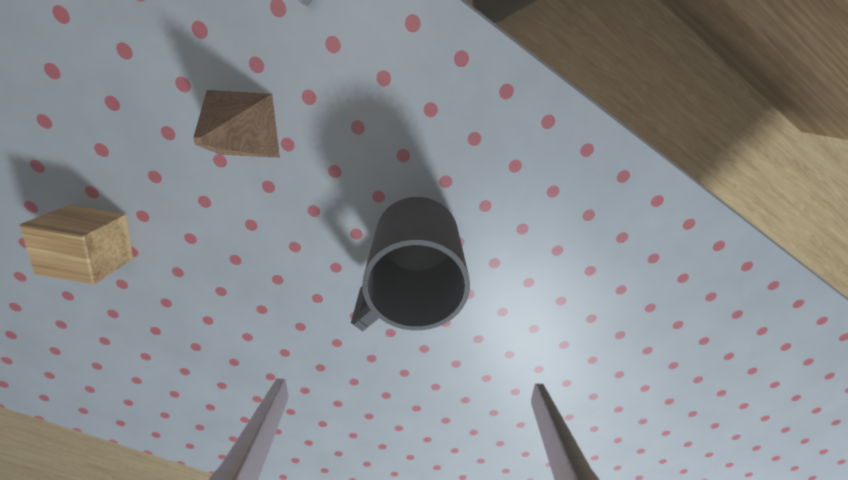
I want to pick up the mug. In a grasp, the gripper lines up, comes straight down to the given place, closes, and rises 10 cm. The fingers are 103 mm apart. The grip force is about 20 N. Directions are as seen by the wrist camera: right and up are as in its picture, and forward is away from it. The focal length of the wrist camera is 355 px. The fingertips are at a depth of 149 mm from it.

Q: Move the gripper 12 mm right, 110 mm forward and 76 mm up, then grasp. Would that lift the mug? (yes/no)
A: no

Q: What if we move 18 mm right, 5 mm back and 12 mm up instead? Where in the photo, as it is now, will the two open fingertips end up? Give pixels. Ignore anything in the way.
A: [325, 363] and [579, 368]
